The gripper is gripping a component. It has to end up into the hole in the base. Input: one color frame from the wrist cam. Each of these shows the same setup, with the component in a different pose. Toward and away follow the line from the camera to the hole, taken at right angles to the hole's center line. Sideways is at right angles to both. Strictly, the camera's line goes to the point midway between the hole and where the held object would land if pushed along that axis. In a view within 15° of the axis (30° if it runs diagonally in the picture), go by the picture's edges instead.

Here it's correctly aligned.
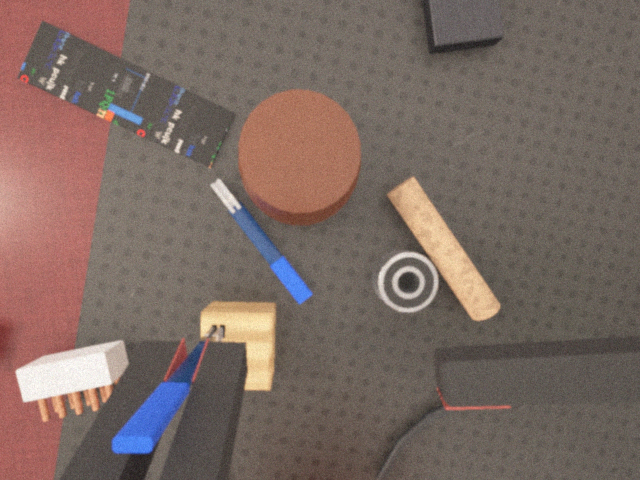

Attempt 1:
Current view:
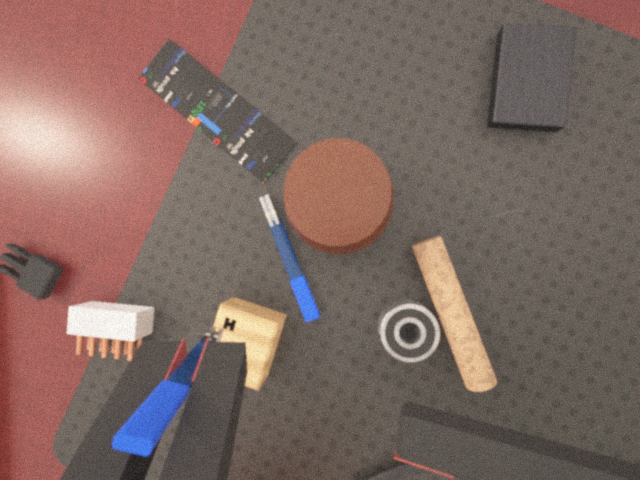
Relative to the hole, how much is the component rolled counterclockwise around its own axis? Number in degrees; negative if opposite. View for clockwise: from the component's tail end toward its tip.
1
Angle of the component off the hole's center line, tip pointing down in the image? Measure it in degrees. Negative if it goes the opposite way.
-3
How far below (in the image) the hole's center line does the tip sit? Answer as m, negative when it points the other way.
-0.002
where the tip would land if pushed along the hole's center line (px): (234, 321)
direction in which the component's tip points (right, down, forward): [-0.06, -0.05, 1.00]

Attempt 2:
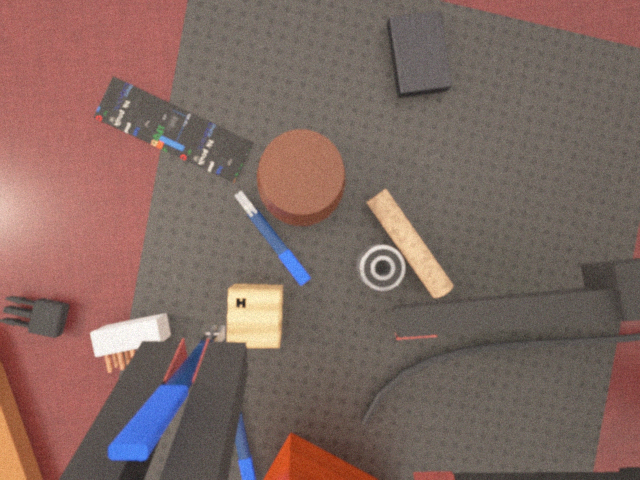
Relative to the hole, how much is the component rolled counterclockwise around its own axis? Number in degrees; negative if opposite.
0
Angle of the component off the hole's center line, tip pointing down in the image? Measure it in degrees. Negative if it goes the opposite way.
-4
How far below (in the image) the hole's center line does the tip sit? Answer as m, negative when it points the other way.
0.001
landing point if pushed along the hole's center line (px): (241, 304)
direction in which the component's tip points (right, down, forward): [-0.03, -0.09, 1.00]

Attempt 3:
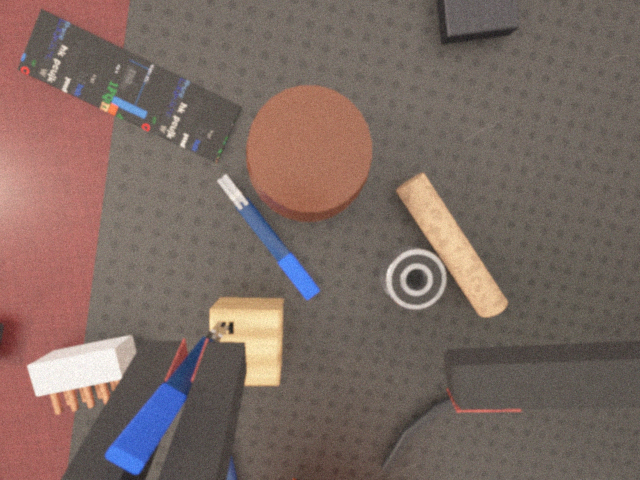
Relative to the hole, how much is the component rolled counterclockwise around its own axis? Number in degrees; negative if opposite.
-31
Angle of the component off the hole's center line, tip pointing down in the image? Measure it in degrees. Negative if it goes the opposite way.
-2
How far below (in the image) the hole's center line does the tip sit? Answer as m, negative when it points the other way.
-0.001
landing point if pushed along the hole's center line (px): (222, 325)
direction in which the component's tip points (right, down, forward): [-0.01, -0.13, 0.99]

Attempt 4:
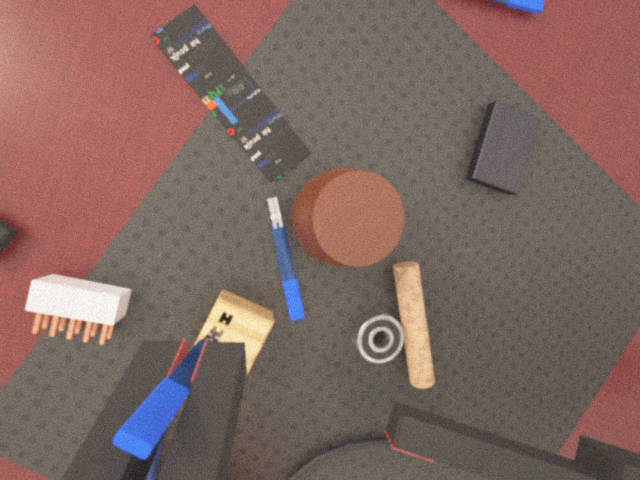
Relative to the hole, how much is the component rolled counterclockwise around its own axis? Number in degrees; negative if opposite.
-3
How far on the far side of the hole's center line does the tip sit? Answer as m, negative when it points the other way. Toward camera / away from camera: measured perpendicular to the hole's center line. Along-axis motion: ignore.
-0.002
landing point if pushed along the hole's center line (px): (222, 314)
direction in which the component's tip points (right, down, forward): [-0.06, -0.05, 1.00]

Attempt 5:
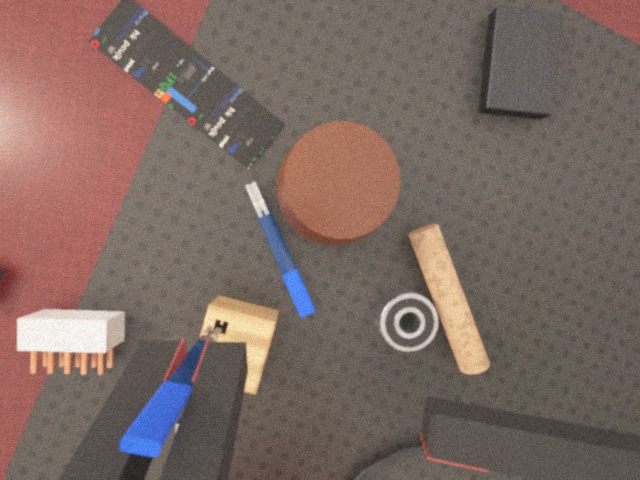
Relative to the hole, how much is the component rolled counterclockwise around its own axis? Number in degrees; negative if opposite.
0
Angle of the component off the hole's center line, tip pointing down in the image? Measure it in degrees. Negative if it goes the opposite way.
-1
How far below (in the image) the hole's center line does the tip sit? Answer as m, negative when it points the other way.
0.000
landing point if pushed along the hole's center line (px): (217, 327)
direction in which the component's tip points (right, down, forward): [-0.10, -0.06, 0.99]

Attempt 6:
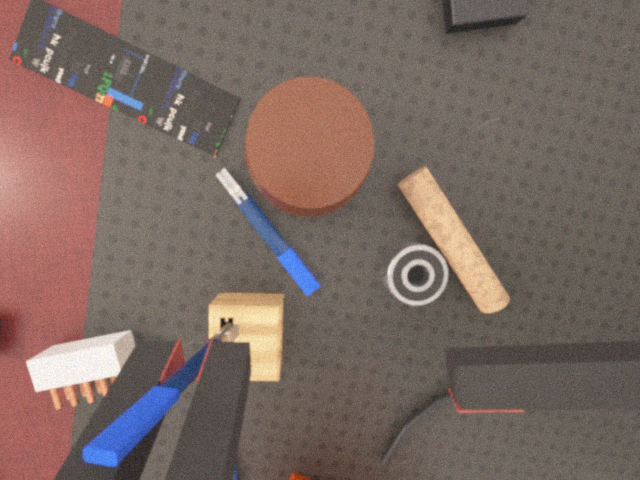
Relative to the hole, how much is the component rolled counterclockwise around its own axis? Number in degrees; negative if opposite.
0
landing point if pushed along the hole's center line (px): (234, 326)
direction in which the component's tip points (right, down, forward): [0.14, -0.12, 0.98]
